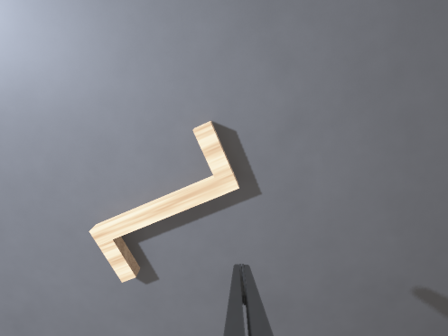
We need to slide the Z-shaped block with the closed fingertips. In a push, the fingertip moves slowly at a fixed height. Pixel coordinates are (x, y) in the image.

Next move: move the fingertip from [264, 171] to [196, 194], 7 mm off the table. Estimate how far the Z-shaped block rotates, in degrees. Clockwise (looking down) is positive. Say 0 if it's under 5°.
0
